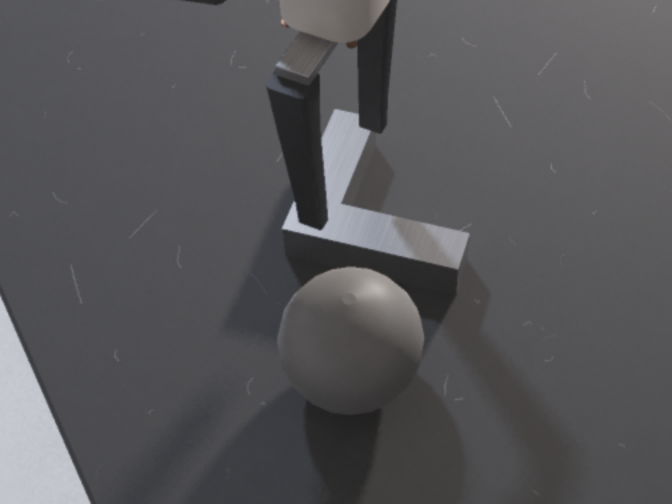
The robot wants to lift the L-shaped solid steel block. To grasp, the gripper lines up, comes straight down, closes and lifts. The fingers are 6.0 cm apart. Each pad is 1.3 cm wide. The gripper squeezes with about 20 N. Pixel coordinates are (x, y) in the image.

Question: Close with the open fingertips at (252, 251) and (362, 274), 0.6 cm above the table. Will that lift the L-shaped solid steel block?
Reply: No.
